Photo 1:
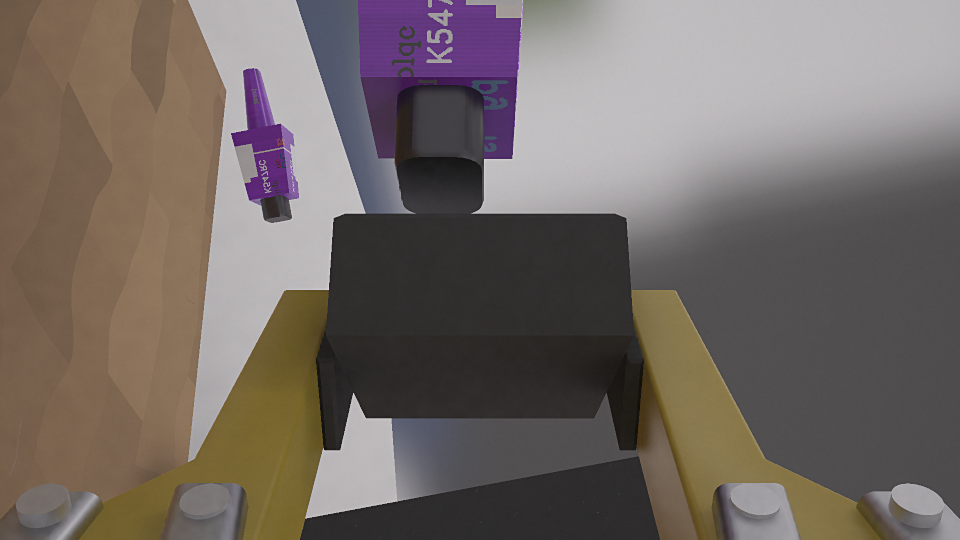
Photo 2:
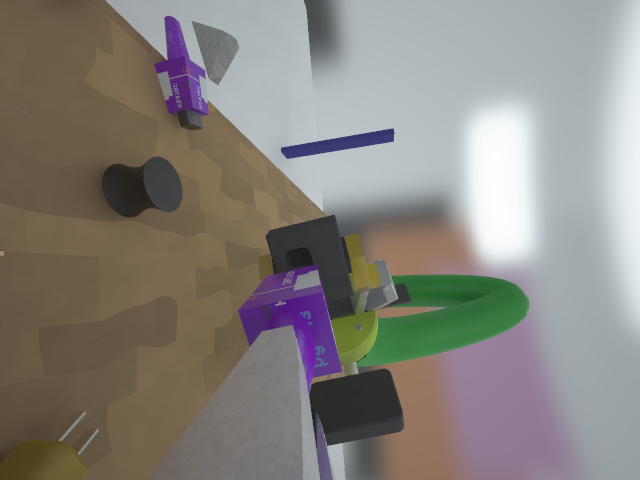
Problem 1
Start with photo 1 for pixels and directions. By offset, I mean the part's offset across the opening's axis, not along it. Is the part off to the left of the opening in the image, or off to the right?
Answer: It's off to the left.
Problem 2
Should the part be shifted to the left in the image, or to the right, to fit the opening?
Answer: It should be shifted to the right.
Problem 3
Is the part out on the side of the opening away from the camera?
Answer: No
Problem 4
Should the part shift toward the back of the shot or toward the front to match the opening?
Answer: Toward the back
